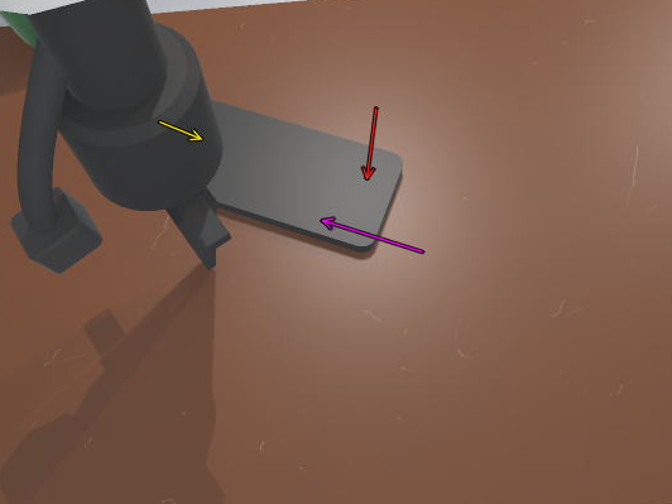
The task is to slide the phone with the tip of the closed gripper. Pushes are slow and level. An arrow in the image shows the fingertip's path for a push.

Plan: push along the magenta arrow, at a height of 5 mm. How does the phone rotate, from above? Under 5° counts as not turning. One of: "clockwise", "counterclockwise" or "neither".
clockwise

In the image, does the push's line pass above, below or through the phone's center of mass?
Below it

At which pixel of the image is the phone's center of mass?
(281, 172)

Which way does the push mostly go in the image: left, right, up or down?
left
